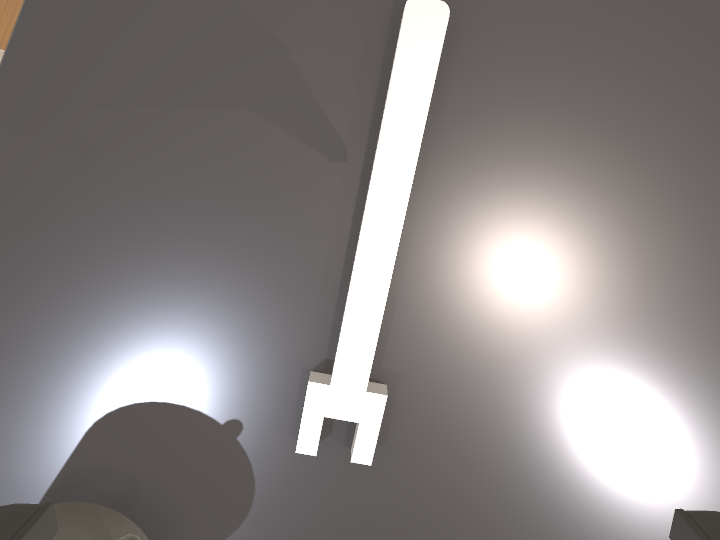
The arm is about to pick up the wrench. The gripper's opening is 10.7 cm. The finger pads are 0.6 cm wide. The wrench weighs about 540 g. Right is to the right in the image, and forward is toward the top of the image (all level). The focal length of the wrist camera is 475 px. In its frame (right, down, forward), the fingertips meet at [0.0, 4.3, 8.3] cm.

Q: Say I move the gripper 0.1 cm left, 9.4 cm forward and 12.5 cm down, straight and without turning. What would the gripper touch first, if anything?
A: Nothing

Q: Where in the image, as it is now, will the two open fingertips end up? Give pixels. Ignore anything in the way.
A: [218, 52] and [505, 53]

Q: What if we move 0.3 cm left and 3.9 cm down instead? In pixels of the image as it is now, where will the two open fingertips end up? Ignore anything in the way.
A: [142, 397] and [563, 400]
